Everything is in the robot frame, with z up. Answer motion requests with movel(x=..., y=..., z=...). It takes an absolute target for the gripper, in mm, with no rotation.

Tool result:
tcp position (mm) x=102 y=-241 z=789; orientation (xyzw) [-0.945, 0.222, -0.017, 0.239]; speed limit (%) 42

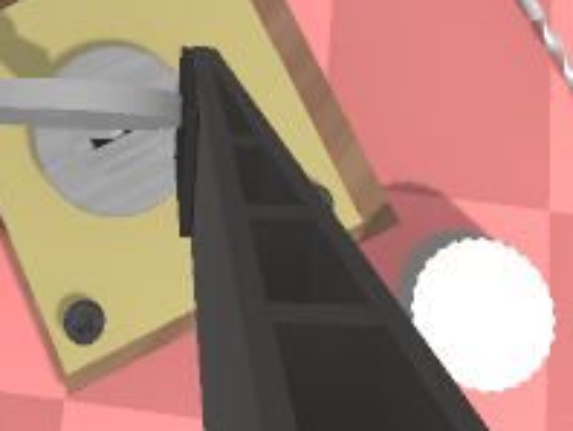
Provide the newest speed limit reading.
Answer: 42%
